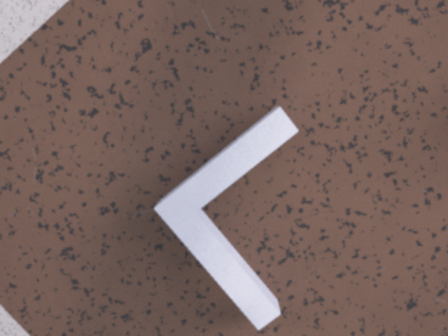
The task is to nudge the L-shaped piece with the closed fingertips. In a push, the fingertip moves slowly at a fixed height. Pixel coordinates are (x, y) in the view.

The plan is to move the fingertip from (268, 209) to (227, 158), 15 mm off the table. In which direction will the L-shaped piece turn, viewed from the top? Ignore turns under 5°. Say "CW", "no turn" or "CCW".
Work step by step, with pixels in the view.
In the view, it goes mostly up.
The center of mass is at (226, 215).
The push's line passes right of the center of mass.
Pushing up, right of the center of mass, turns it counterclockwise.
Answer: CCW
